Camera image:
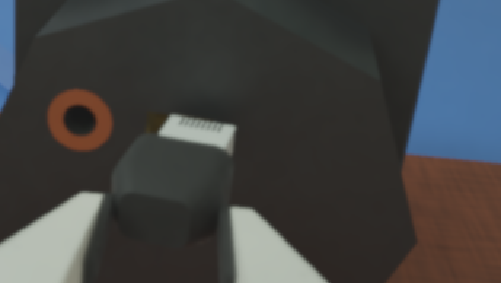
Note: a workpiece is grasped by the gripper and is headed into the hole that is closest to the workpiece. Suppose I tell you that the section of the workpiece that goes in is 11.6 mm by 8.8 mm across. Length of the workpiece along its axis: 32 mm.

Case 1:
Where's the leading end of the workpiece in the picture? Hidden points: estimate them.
[201, 137]

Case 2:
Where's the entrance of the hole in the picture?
[178, 133]

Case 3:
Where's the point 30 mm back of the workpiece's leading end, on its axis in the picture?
[158, 212]

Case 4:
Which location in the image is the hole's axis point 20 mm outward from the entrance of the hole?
[163, 182]

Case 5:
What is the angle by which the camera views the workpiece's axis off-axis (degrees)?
26 deg

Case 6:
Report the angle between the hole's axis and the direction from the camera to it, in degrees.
25 deg

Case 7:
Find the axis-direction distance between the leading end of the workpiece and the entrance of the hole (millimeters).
5.4 mm

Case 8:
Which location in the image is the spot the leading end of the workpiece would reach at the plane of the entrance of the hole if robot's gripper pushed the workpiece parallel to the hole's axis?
[204, 125]

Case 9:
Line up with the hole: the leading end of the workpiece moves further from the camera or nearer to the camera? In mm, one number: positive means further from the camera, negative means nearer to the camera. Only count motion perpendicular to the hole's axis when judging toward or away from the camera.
3.0

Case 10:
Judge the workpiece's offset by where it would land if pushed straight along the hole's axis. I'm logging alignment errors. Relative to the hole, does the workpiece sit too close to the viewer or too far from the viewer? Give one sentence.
It sits too close to the viewer.

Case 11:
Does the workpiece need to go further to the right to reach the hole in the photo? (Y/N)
N

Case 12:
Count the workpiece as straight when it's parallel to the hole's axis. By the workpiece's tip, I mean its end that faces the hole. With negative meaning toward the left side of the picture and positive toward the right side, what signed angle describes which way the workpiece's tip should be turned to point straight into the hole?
-7°

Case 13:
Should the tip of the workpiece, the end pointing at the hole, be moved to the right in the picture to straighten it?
No

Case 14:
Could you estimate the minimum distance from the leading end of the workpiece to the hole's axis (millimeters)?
5.2 mm
